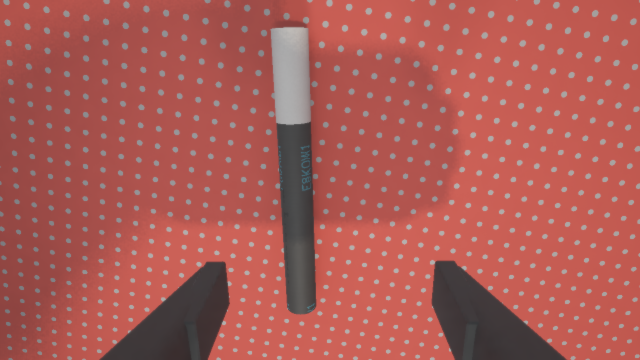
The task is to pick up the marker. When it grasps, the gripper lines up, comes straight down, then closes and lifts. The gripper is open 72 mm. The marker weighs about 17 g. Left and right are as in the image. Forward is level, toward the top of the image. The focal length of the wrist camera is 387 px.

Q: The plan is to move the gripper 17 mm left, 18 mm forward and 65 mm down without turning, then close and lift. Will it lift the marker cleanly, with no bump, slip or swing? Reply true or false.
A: true

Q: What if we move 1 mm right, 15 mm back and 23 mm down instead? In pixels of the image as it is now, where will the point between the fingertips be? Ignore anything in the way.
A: [331, 283]

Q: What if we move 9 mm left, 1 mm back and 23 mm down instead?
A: [308, 254]

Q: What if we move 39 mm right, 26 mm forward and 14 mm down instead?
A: [437, 201]
